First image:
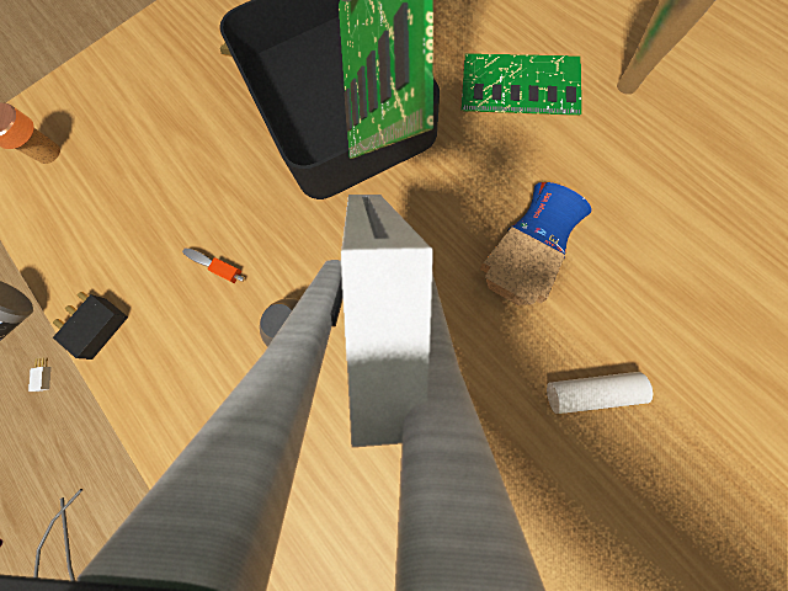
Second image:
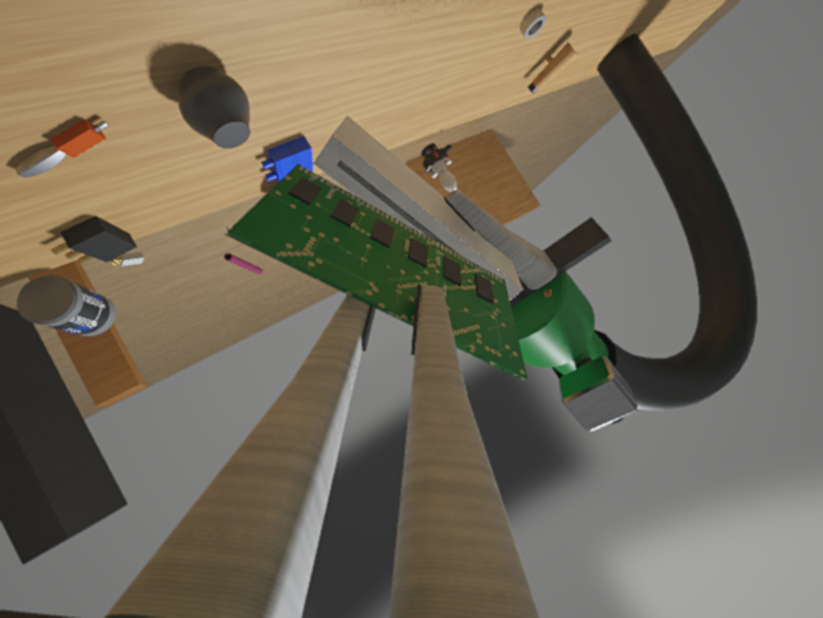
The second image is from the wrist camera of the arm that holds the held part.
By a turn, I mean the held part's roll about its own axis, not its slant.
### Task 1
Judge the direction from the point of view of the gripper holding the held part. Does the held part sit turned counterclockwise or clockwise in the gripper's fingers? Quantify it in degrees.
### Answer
Clockwise, 27.7 degrees
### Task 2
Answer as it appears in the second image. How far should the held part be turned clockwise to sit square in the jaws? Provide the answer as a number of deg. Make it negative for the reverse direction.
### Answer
-27.7
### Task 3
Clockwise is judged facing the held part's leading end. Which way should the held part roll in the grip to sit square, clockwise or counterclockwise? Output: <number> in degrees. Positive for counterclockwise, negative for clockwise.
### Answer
-27.7
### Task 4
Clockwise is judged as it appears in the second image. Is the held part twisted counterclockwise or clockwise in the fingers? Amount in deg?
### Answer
Clockwise, 27.7 degrees
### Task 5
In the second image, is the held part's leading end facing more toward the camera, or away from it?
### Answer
Away
